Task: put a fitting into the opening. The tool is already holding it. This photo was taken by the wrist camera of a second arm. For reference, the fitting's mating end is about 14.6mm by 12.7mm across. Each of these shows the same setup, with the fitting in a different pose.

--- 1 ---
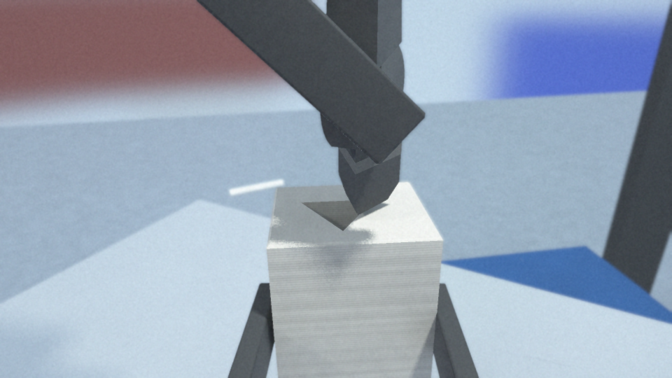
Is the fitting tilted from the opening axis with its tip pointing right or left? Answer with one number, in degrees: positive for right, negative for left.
-1
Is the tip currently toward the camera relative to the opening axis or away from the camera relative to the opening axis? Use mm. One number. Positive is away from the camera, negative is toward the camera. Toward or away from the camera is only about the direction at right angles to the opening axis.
-0.2

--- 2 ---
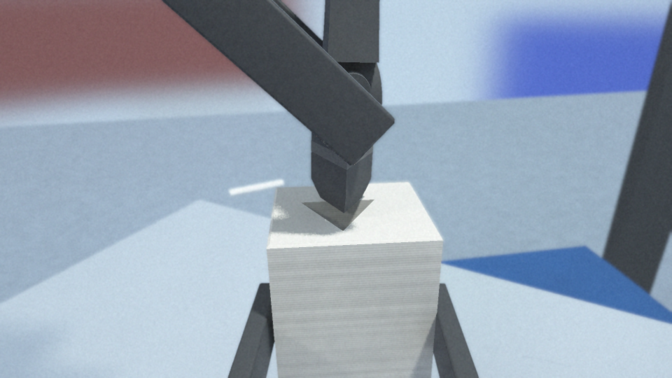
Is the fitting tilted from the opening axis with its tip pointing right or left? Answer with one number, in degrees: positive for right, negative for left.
-2
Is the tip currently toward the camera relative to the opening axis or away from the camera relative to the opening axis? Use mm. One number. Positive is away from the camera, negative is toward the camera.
+1.7

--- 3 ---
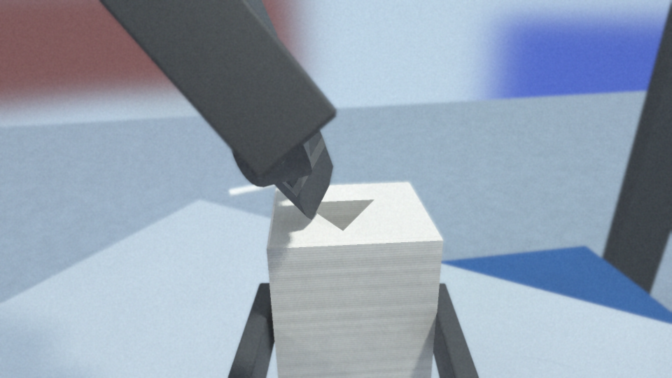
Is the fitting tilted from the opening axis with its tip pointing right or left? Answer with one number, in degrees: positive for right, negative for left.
+14
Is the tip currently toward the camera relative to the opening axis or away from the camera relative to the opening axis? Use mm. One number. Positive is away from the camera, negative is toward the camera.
-0.7

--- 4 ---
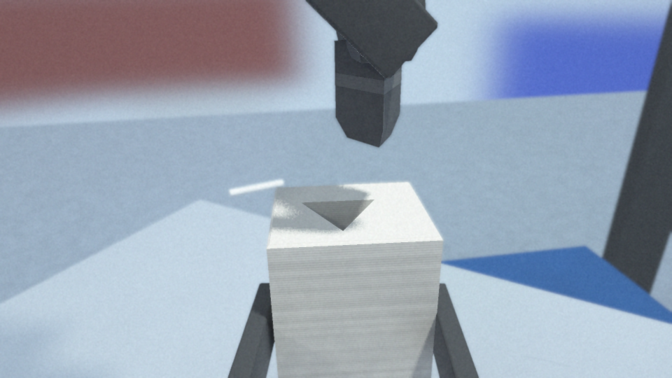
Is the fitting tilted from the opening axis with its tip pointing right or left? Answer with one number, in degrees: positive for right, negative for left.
0
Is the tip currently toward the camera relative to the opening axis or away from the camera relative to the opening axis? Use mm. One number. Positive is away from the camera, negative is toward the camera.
-0.8
